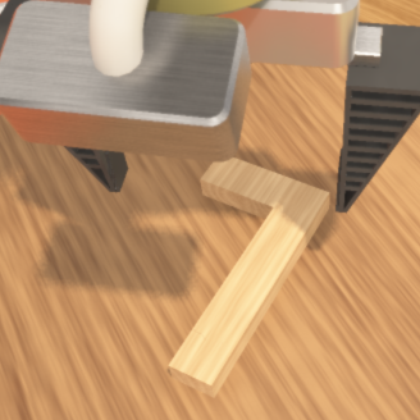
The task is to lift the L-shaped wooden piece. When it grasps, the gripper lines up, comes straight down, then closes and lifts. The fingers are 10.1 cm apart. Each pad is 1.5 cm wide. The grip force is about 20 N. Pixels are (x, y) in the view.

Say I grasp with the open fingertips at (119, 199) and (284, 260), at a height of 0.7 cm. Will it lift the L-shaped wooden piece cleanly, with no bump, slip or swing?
No.
